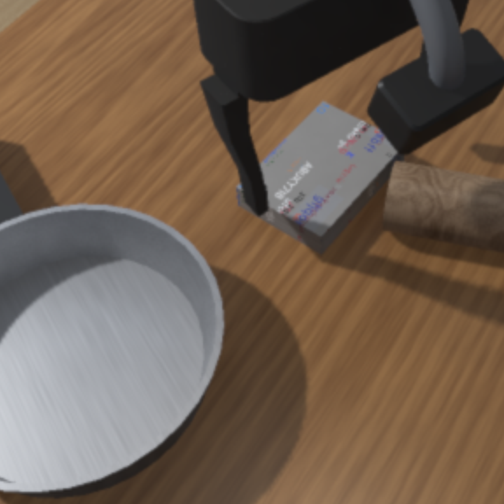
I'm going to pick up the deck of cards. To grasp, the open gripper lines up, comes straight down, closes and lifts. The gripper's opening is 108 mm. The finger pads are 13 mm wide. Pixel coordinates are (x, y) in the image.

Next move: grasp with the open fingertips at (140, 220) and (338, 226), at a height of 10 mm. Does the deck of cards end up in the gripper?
No.
